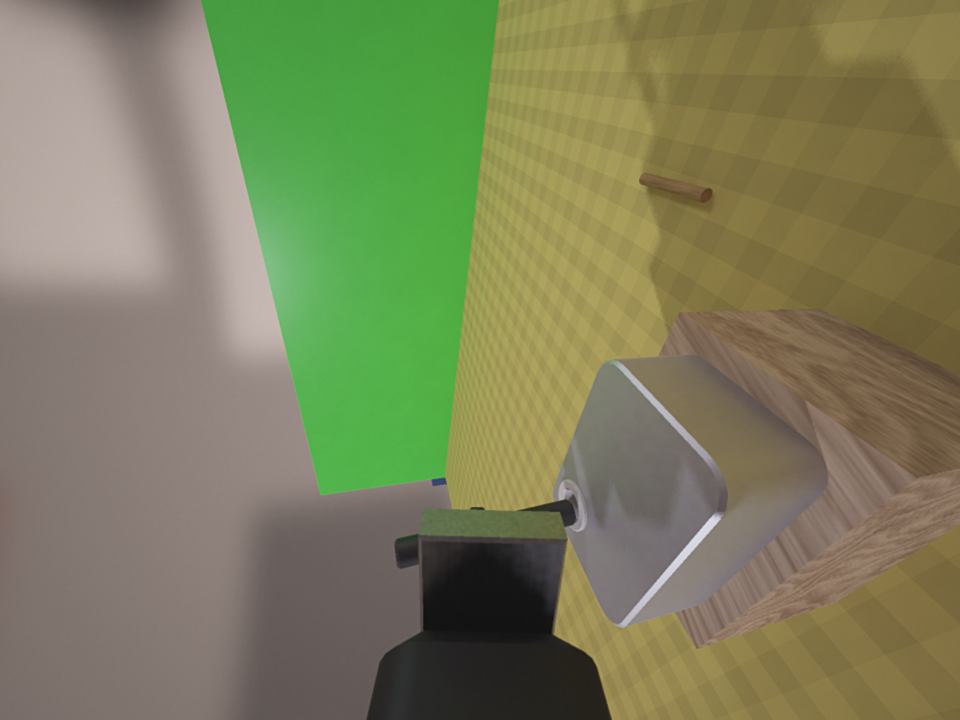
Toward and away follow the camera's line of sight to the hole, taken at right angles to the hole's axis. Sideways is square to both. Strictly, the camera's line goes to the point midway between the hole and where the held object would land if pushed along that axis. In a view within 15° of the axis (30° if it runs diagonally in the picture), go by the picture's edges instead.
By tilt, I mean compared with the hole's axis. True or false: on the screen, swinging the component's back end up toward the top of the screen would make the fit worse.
False

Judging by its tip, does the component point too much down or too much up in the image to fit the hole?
up

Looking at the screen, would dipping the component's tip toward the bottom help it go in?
Yes

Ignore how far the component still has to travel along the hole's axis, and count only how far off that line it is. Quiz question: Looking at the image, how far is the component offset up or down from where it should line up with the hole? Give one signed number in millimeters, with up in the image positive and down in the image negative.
-2.3 mm

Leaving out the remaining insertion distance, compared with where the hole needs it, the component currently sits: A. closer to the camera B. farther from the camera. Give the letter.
A

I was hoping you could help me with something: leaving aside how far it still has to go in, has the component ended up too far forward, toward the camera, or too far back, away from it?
forward

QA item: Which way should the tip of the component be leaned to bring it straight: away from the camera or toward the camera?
The tip should be leaned 2° away from the camera.
